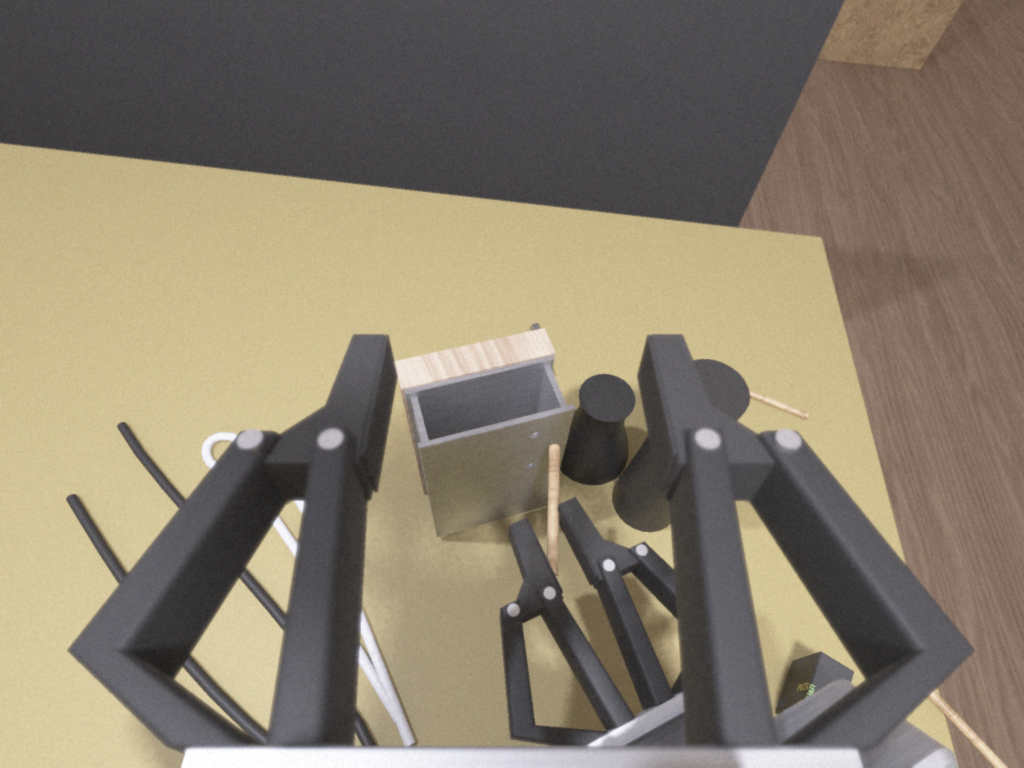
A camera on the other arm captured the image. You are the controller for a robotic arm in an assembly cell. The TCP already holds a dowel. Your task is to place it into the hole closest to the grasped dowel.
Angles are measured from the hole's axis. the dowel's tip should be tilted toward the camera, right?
yes

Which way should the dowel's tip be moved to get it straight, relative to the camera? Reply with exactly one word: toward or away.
toward

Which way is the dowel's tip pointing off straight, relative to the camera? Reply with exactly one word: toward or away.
away

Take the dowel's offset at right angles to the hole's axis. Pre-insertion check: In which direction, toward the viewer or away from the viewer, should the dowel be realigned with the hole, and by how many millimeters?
Toward the viewer, 2 mm

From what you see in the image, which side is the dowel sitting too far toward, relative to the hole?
The right

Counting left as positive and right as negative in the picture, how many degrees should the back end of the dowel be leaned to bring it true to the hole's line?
-20°

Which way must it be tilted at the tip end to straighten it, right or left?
left
